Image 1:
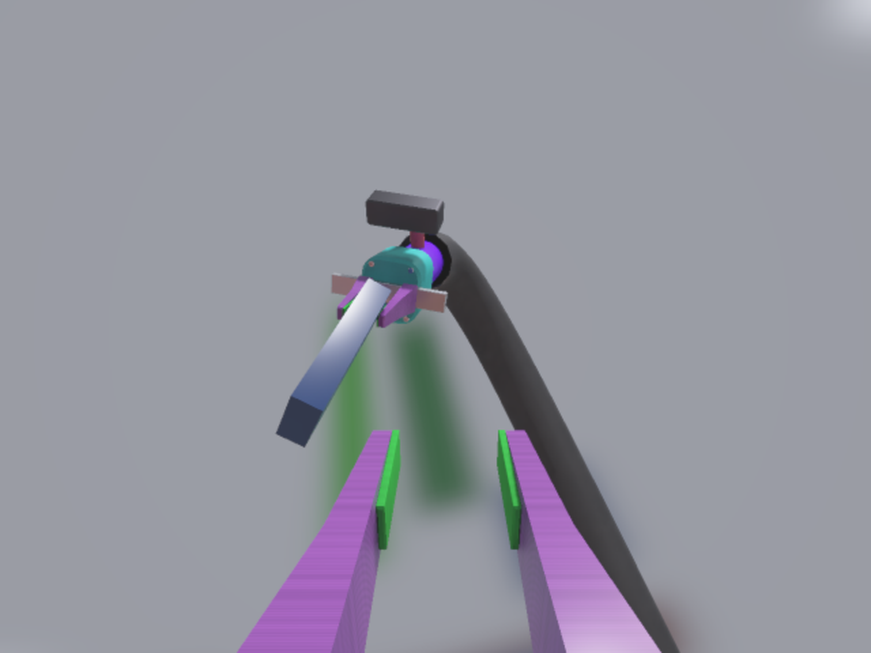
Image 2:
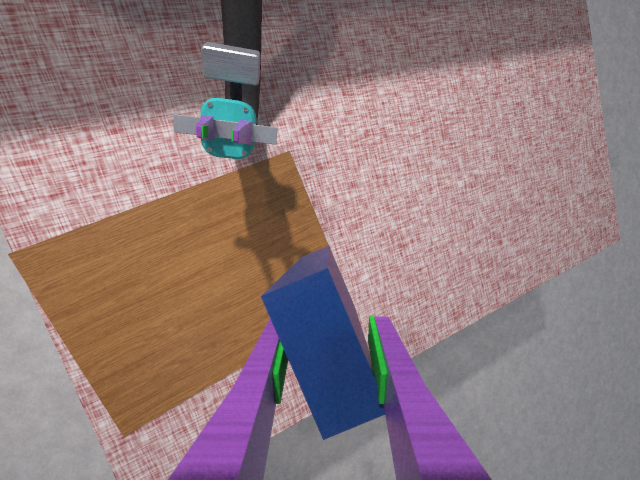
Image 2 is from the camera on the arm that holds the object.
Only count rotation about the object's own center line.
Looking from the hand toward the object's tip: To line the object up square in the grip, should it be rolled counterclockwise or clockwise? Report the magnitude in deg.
Clockwise, 23 deg
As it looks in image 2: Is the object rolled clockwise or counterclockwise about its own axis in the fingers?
Counterclockwise
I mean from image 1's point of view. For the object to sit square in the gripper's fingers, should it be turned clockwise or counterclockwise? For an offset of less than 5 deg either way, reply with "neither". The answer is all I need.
Counterclockwise
